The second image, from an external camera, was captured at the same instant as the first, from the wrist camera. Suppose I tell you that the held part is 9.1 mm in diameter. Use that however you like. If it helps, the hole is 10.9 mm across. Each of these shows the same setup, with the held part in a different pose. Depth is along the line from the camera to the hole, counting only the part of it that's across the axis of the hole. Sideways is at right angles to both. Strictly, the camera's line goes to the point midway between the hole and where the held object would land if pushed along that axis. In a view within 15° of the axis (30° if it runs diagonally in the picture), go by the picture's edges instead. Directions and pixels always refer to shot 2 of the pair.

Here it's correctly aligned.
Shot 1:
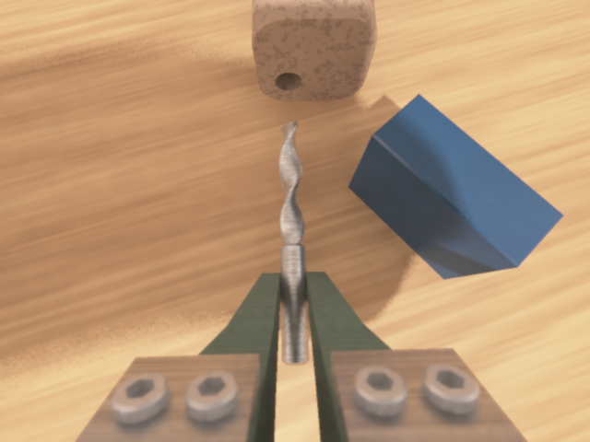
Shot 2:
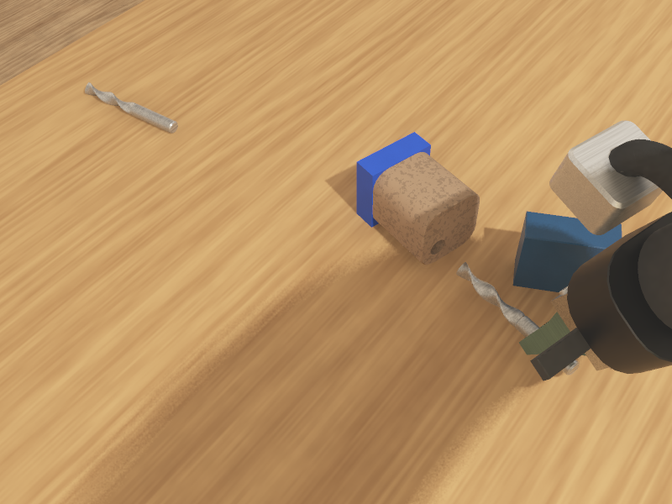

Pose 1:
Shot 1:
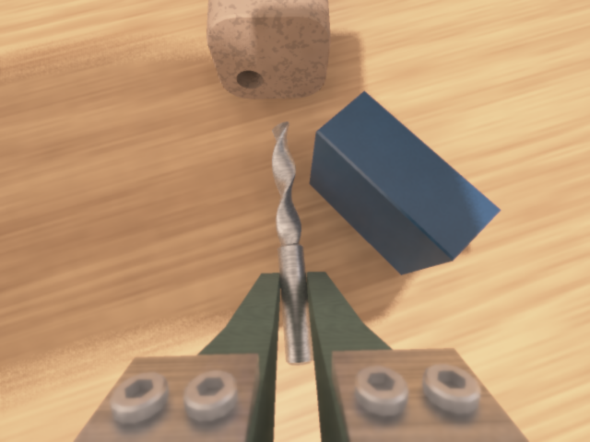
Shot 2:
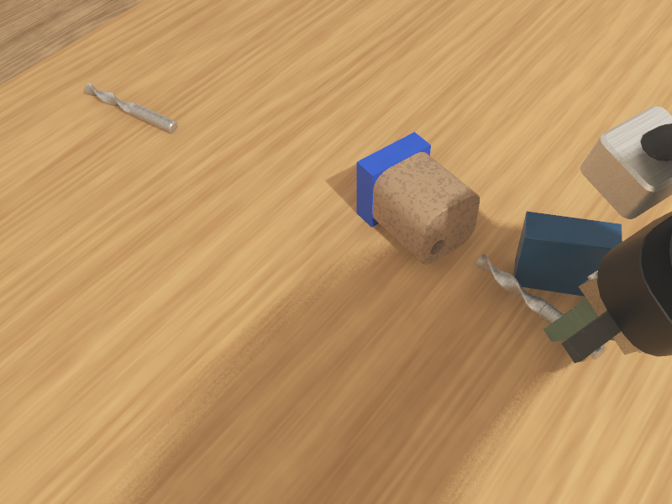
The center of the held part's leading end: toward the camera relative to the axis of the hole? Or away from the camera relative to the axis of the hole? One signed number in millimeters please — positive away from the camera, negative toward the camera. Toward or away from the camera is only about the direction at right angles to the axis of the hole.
6.1
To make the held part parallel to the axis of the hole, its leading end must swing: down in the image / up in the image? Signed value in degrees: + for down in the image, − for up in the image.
-3
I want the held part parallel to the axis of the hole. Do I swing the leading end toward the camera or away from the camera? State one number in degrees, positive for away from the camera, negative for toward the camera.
2
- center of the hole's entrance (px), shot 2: (437, 247)
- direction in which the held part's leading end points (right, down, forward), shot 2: [-0.64, -0.57, 0.52]

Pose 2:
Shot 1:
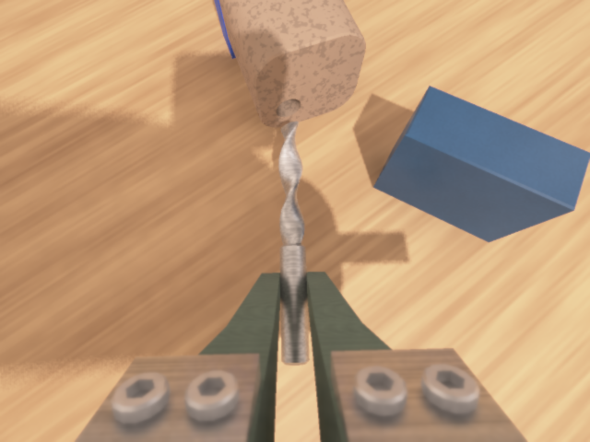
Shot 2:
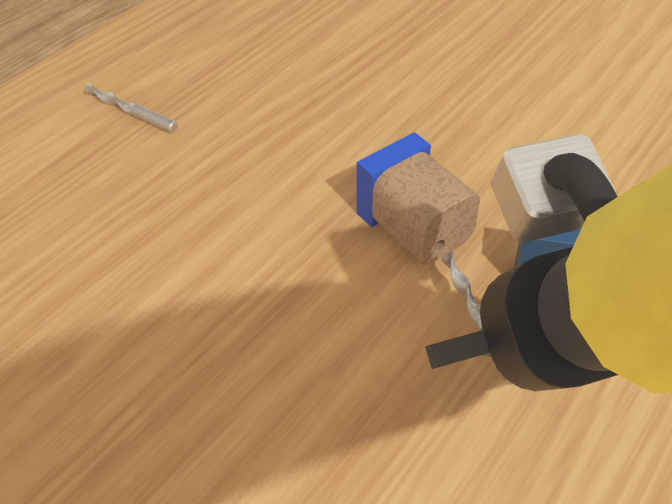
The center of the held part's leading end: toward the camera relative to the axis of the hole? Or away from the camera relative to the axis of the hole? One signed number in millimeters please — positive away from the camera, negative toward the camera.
-6.8
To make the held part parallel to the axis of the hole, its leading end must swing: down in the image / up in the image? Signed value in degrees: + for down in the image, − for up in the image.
17
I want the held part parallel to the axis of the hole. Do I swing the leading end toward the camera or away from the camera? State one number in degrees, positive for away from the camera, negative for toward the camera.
-9
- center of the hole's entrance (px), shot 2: (437, 247)
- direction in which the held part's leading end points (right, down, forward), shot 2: [-0.31, -0.73, 0.61]

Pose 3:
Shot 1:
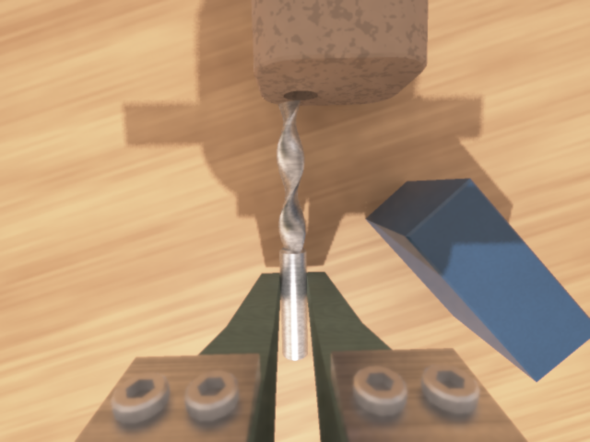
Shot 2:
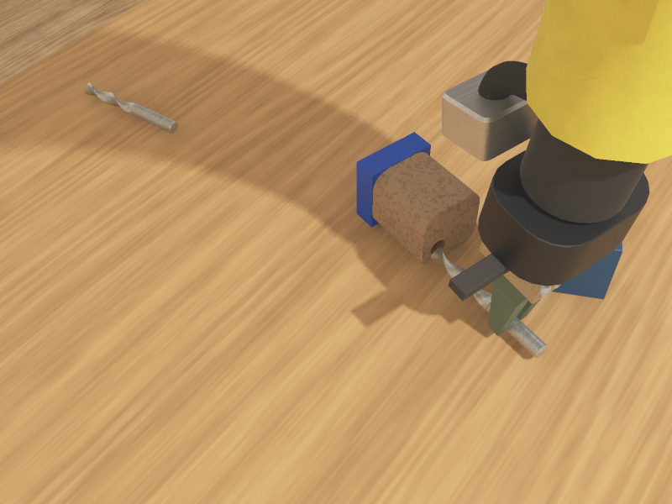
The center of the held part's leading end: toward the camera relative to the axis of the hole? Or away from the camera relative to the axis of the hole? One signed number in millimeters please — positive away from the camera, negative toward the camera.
-1.8
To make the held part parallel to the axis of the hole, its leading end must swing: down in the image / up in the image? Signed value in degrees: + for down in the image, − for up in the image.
1
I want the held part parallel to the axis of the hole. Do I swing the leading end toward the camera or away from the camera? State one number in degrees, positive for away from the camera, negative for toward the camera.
1
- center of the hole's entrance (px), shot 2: (437, 247)
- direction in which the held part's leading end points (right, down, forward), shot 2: [-0.60, -0.61, 0.52]

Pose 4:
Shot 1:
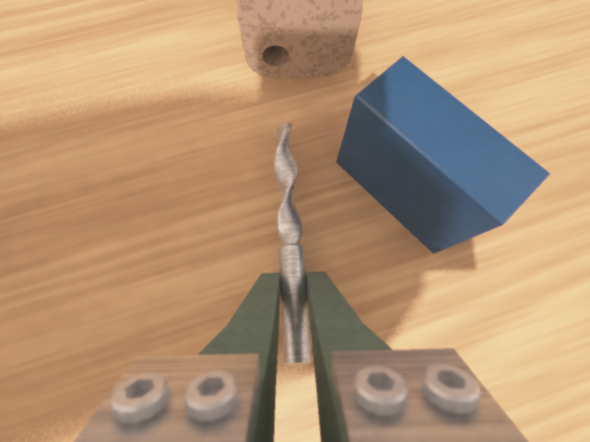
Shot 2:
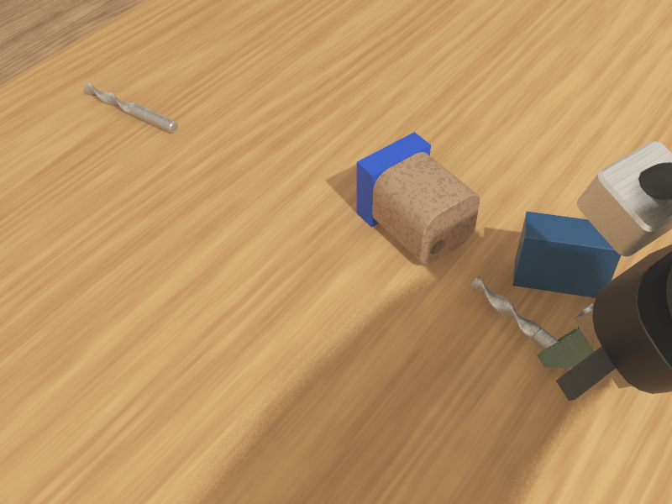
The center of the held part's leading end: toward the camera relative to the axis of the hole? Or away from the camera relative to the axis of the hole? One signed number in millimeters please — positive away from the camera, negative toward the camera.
5.5
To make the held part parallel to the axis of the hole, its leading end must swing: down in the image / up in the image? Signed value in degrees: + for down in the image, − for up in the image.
-2
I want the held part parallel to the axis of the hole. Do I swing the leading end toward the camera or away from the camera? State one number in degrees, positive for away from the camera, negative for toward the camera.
1
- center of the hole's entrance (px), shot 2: (437, 247)
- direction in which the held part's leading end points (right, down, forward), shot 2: [-0.63, -0.58, 0.52]

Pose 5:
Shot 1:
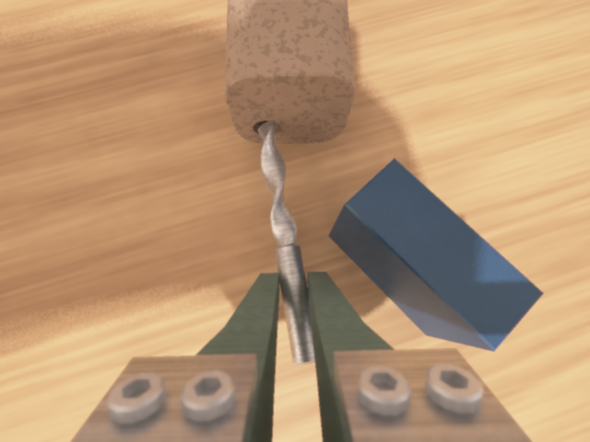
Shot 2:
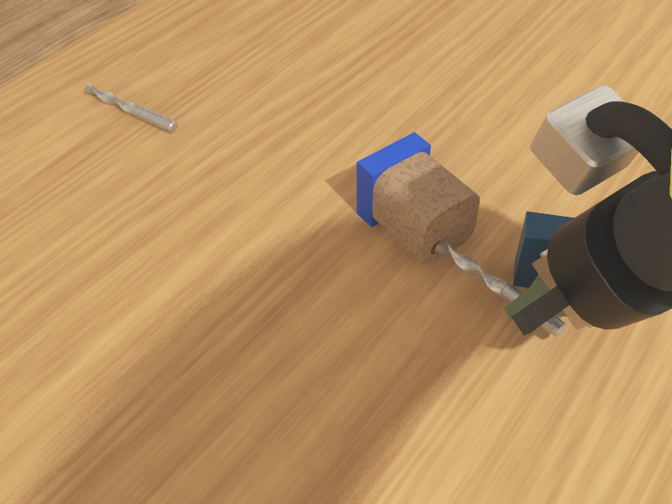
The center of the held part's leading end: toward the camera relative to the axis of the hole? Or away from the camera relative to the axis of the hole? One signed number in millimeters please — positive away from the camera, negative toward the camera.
-2.5
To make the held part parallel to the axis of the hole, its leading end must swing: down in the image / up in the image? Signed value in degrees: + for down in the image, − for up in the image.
-6
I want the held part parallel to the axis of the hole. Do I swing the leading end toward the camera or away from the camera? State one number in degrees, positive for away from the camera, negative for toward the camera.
6
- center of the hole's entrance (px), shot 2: (437, 247)
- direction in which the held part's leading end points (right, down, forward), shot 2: [-0.71, -0.54, 0.45]
